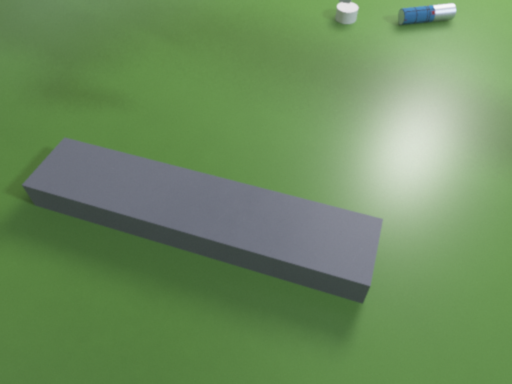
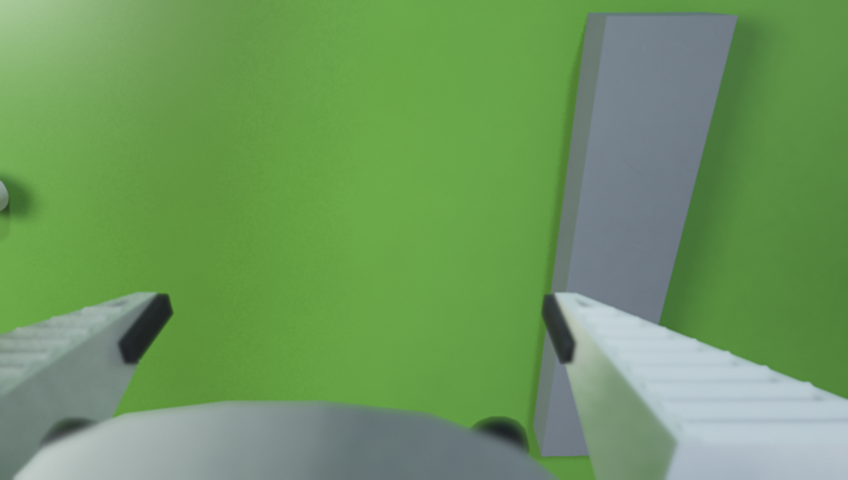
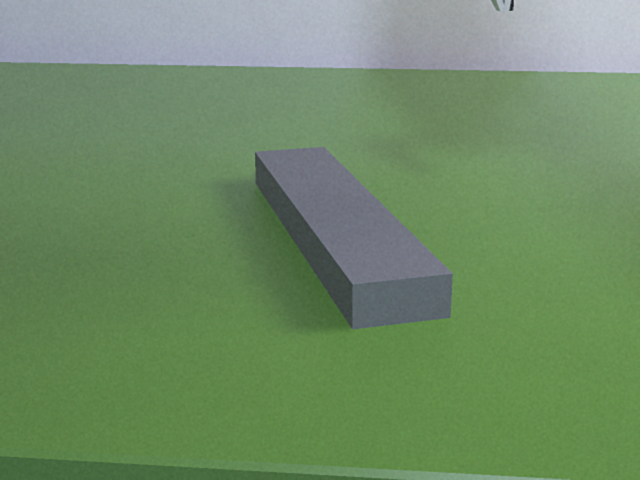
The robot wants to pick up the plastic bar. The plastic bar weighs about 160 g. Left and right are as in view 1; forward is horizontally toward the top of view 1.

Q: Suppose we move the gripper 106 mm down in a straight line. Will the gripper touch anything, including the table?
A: No
